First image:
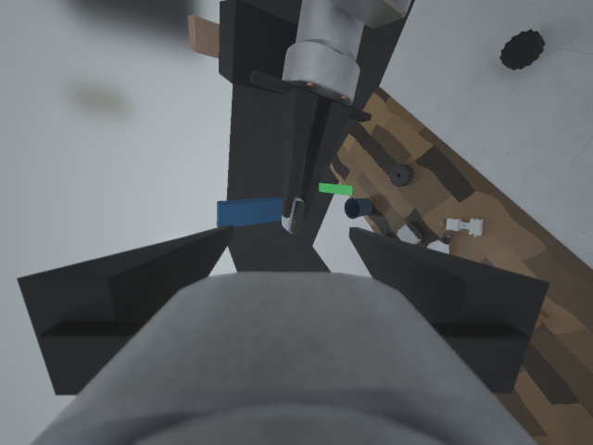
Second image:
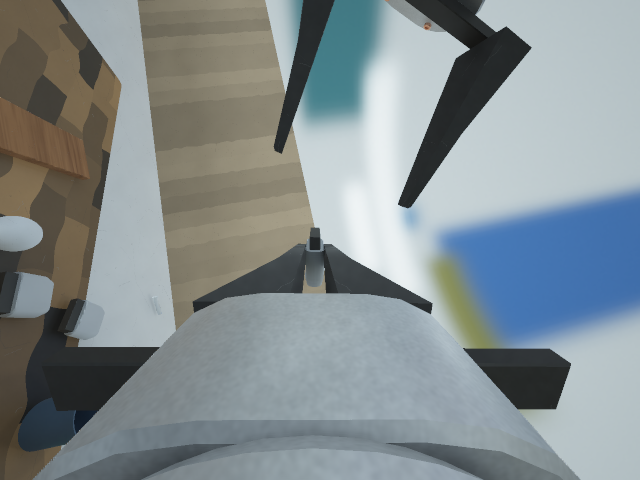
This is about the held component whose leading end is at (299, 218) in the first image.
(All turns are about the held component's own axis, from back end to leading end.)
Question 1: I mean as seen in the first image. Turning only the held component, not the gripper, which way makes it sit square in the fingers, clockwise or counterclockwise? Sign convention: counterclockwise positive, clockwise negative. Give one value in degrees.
0
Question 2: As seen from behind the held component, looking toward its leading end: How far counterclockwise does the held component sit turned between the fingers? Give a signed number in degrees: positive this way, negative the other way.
0
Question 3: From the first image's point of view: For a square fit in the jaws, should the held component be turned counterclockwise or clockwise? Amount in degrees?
0 deg
